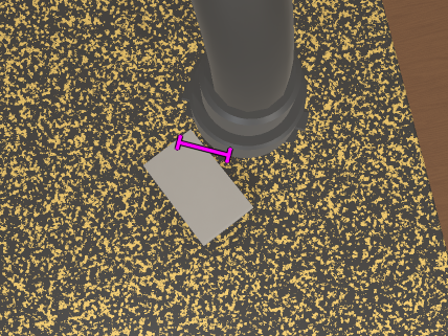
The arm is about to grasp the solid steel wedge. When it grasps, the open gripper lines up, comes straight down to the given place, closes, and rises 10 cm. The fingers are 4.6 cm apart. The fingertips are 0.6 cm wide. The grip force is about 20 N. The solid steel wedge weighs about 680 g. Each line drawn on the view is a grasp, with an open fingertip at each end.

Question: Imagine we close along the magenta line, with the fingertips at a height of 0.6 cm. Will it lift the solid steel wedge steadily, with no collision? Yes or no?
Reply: No
